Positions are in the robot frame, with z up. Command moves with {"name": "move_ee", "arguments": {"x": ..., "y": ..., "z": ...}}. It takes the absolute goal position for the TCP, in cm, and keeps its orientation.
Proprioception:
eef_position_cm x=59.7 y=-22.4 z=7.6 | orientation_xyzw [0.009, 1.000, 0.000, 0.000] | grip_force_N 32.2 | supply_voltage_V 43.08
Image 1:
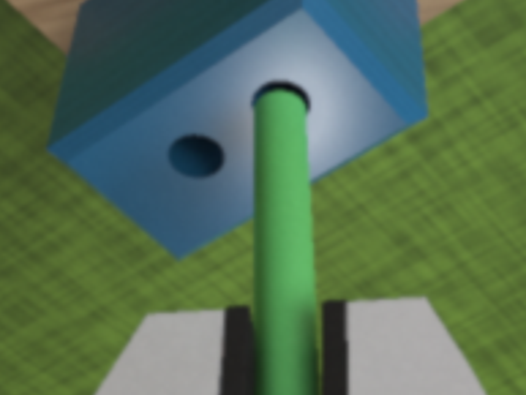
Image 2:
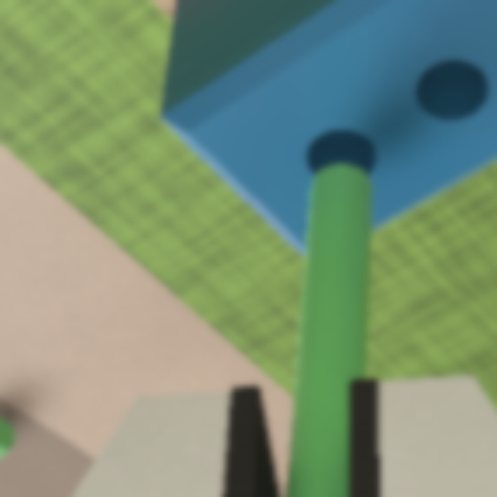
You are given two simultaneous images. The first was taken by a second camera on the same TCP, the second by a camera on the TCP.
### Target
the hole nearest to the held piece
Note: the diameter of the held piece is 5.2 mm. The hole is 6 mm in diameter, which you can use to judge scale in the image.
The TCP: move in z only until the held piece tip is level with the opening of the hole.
{"name": "move_ee", "arguments": {"x": 59.7, "y": -22.4, "z": 7.3}}
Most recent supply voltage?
43.08 V
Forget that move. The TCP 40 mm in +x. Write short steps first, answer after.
Now at x=59.7 y=-22.4 z=7.6
Move by x=4.0 y=0.0 z=0.0
x: 59.7 + 4.0 = 63.7
y: -22.4 + 0.0 = -22.4
z: 7.6 + 0.0 = 7.6
Answer: {"name": "move_ee", "arguments": {"x": 63.7, "y": -22.4, "z": 7.6}}
